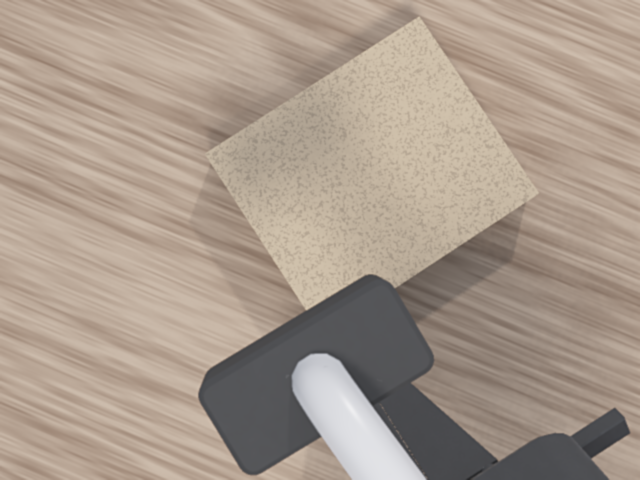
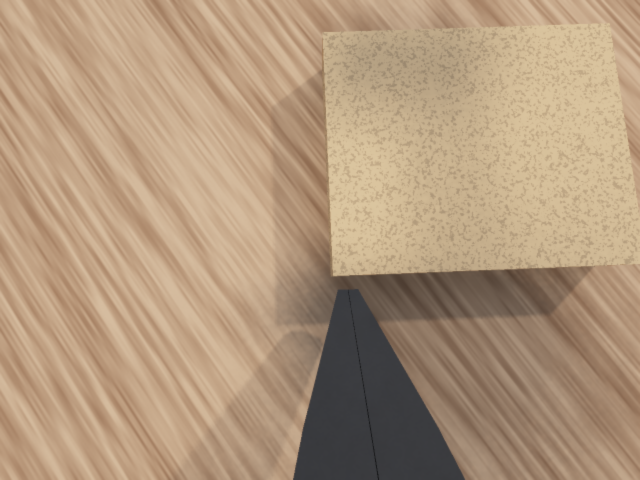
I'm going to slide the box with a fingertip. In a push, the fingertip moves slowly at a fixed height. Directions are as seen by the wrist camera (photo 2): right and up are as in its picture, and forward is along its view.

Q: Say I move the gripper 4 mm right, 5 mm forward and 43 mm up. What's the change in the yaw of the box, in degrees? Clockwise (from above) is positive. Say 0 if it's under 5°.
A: 22
